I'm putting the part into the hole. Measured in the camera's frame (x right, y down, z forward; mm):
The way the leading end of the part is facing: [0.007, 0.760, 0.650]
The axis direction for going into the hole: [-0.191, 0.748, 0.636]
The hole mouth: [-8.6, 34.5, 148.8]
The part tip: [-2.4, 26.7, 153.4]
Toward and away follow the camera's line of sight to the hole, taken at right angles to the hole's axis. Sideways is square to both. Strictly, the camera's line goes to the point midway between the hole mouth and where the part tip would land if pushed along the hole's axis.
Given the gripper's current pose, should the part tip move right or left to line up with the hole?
left
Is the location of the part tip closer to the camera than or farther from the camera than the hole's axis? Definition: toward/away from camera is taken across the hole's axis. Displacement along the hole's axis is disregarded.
farther
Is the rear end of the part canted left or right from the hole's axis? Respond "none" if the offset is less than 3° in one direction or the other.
left
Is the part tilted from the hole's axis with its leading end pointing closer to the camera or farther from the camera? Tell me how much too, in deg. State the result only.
2° farther
